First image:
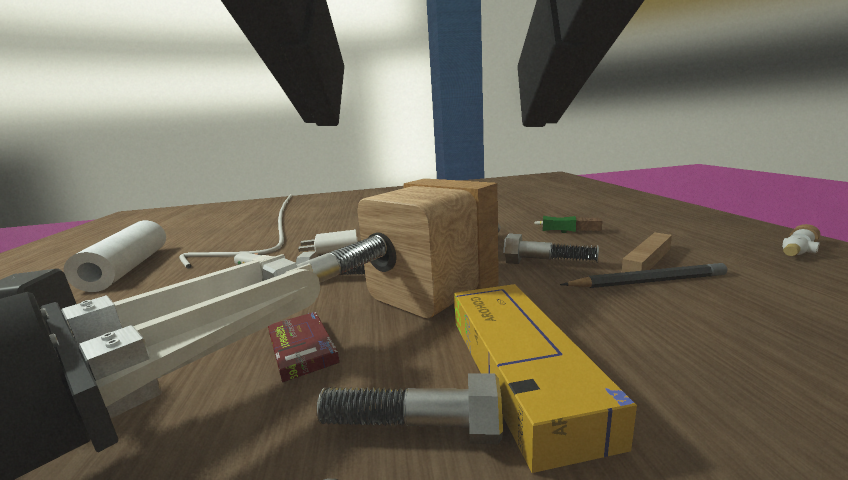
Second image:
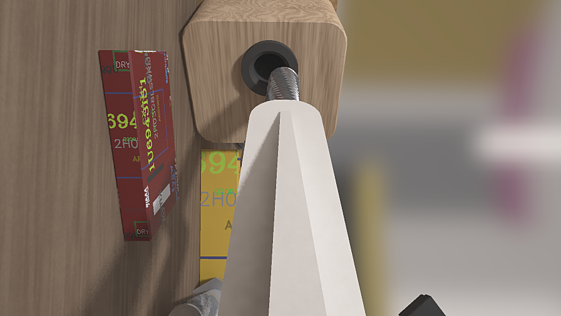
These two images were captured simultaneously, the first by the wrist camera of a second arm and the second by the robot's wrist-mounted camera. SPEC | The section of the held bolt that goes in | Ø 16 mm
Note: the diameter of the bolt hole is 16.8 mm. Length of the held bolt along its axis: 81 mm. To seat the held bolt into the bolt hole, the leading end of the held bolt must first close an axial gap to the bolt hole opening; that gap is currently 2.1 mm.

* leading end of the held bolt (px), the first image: [379, 245]
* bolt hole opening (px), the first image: [379, 253]
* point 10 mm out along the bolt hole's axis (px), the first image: [368, 257]
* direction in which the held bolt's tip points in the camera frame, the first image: [0.68, -0.29, 0.67]
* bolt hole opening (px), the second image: [269, 71]
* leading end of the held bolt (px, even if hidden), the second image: [283, 80]
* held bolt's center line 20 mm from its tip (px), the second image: [282, 98]
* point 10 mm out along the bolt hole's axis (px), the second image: [269, 79]
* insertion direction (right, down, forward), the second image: [0.00, -0.61, 0.79]
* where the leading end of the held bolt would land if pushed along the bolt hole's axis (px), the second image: [283, 79]
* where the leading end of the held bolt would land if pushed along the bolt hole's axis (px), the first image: [382, 244]

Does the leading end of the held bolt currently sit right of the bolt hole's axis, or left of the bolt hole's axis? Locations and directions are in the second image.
right

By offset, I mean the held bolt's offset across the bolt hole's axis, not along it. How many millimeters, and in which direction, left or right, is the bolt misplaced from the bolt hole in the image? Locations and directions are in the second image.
7.2 mm, right

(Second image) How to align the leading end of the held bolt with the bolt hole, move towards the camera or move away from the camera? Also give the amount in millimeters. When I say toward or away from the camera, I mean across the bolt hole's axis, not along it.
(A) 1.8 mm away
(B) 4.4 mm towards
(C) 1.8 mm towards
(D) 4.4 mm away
B

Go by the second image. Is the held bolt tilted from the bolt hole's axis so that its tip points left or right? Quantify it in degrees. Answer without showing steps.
right, 1.6°
